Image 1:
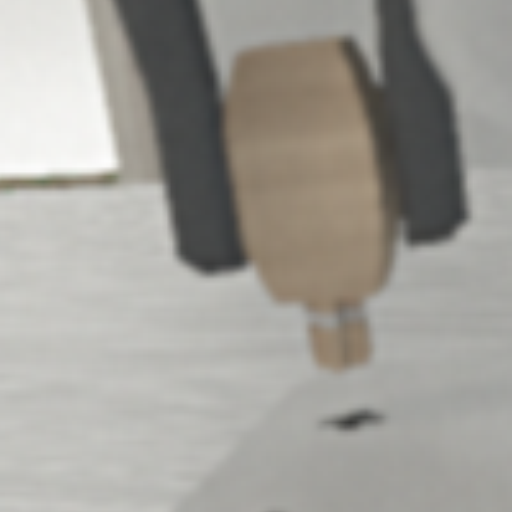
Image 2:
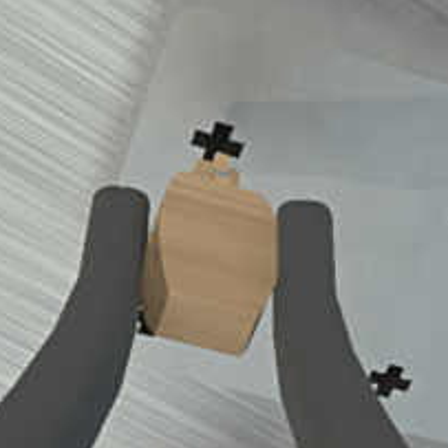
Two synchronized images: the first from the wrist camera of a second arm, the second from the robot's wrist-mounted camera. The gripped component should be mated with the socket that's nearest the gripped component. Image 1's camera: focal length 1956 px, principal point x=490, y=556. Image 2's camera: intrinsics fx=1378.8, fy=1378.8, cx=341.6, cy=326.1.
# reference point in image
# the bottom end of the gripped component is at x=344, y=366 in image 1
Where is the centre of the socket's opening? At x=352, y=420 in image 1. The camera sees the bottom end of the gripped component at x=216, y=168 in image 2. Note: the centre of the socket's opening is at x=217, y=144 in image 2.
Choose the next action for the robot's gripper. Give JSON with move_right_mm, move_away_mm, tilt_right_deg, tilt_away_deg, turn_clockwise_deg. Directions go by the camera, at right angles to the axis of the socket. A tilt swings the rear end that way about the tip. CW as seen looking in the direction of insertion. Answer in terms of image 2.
{"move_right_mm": 0.0, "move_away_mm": 0.0, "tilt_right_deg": 0, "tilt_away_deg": 0, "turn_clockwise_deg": 0}

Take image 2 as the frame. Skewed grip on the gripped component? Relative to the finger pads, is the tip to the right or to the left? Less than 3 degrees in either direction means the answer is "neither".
neither

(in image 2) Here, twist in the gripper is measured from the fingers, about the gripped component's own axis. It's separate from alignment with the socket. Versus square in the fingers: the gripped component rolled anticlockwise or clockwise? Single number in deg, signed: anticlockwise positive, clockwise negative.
-14
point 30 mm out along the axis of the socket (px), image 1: x=307, y=131
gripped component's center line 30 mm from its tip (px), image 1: x=298, y=71
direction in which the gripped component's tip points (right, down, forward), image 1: [0.13, 0.93, 0.34]
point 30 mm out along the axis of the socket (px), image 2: x=208, y=281
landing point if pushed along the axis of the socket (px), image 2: x=217, y=144
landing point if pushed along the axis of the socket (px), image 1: x=353, y=420
